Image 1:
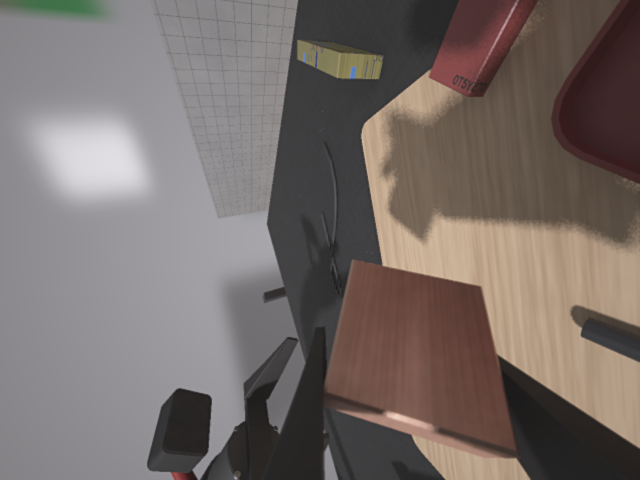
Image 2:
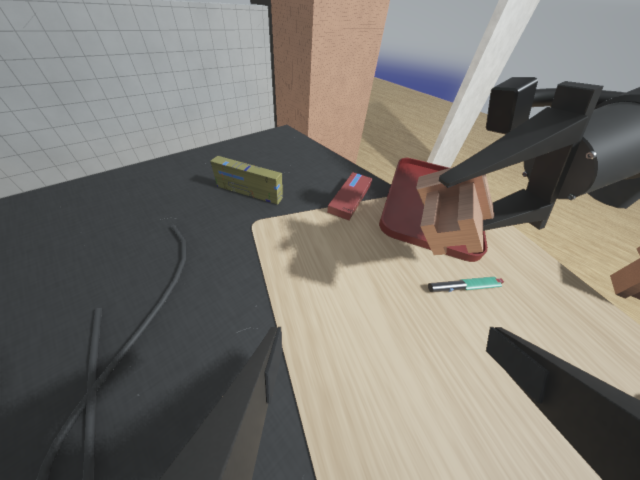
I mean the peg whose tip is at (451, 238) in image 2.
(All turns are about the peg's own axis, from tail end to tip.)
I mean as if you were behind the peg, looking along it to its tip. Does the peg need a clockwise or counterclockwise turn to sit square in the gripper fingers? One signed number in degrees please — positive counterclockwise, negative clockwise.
15
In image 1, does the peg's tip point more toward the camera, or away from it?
away
